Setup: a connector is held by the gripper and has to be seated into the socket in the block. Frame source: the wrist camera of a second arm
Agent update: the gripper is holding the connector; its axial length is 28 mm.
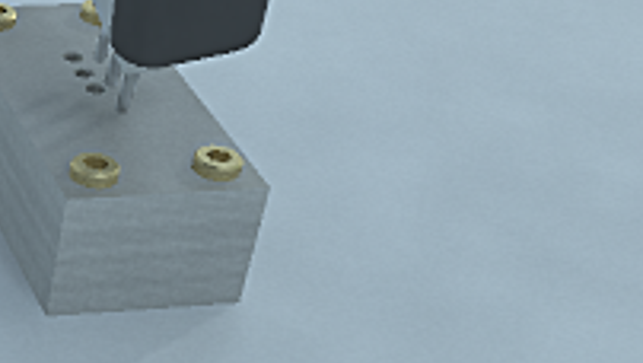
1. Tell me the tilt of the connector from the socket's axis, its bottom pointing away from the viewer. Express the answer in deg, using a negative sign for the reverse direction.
17.3
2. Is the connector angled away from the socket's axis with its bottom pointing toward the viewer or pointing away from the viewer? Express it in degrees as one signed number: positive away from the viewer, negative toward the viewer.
17.3
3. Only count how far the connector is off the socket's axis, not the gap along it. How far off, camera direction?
6.3 mm too close to the camera.
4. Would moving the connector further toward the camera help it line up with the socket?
No
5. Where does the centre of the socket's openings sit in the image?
(83, 72)
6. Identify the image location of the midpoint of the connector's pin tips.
(110, 82)
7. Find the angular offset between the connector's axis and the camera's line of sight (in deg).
47.2
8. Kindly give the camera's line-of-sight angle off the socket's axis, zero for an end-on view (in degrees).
64.5
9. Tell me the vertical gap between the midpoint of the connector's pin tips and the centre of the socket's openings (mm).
2.0
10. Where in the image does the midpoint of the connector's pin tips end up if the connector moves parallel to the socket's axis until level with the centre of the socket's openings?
(108, 95)
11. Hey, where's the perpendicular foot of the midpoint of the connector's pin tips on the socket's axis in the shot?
(85, 60)
